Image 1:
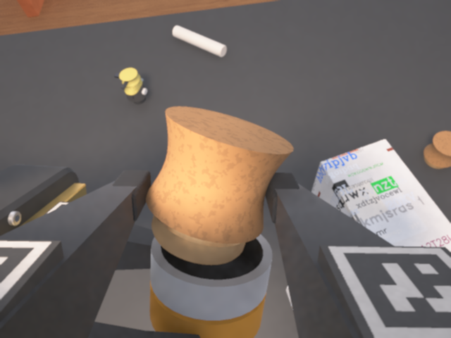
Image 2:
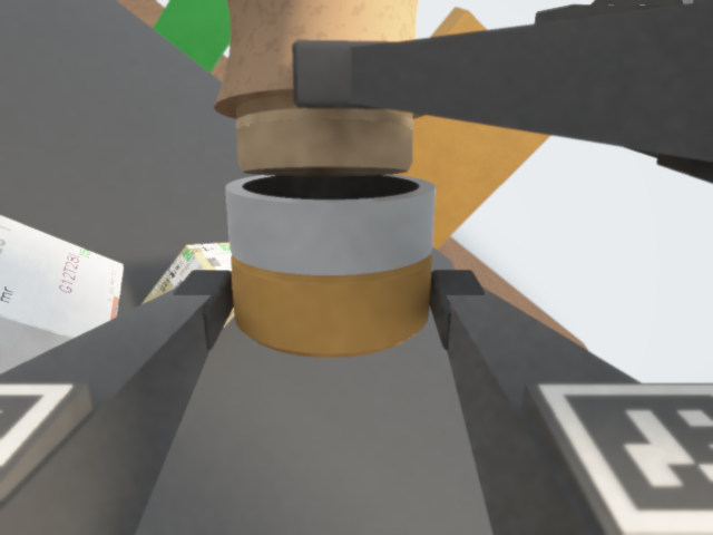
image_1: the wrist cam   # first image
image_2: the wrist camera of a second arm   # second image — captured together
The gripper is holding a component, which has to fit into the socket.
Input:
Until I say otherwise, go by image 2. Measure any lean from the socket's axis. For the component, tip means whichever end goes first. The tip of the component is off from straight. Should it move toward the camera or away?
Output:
away

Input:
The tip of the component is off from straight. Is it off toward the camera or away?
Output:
toward

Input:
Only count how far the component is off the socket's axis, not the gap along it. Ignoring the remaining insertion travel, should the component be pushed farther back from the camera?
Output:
Yes.

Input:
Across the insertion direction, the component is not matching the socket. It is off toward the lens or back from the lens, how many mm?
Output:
Toward the lens, 4.5 mm.

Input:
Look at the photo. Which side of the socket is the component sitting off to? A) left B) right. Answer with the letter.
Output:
A

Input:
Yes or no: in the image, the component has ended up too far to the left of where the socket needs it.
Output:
Yes

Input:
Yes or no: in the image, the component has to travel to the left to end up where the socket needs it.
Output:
No
